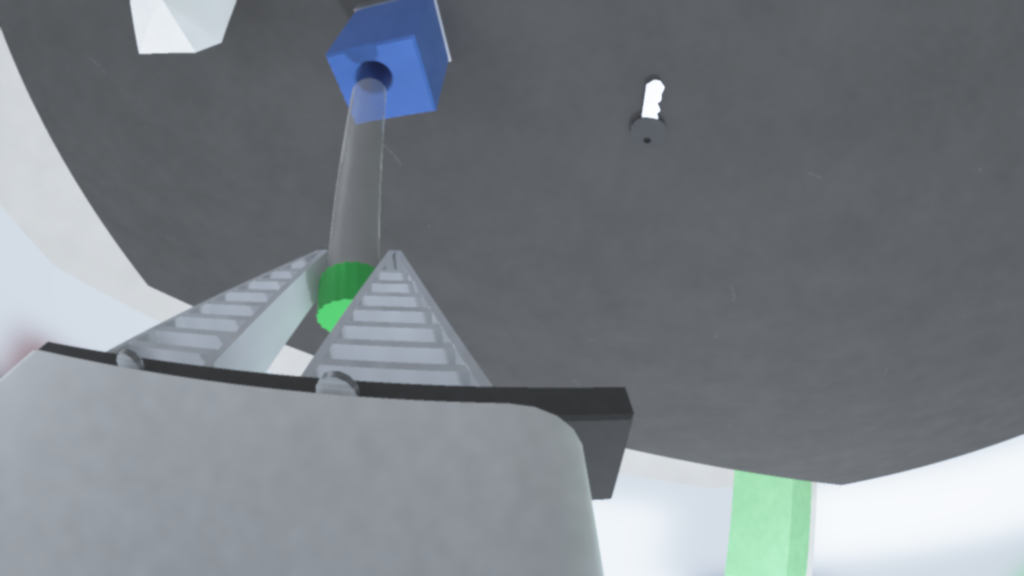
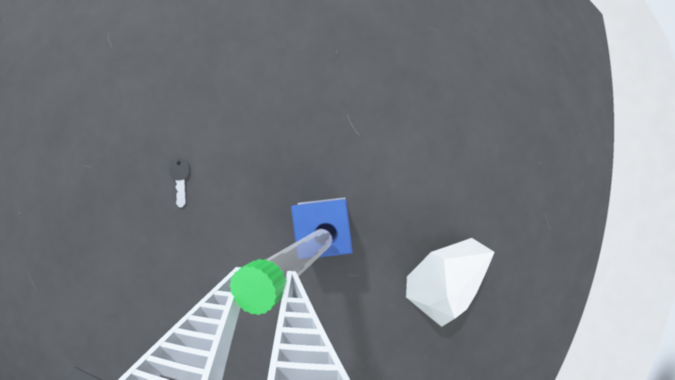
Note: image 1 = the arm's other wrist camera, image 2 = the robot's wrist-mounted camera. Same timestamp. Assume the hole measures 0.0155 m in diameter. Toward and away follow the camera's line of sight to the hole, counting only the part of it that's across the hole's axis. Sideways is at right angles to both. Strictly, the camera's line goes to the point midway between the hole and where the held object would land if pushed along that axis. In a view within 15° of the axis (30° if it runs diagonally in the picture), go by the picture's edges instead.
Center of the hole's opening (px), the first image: [373, 77]
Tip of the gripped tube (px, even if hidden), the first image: [369, 92]
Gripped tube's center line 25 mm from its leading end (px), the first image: [364, 129]
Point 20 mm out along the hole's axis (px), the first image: [360, 105]
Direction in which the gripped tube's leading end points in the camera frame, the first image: [-0.17, -0.82, 0.55]
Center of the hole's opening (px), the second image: [325, 234]
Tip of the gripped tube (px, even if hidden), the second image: [322, 239]
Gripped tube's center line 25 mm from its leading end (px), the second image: [311, 247]
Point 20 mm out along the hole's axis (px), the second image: [324, 239]
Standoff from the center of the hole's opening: 12.7 mm
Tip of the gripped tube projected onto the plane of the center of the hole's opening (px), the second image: [323, 236]
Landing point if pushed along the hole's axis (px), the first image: [377, 74]

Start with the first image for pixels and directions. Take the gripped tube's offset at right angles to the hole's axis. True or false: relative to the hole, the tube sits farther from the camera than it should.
False

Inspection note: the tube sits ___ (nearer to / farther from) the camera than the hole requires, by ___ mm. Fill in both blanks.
Nearer to, 2.0 mm

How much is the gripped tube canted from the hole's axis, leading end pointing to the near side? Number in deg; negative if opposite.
-7

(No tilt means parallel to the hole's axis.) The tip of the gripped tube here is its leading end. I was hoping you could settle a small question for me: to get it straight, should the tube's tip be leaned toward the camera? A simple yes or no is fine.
Yes

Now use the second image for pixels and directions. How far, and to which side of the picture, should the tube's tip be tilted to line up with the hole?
11° to the left
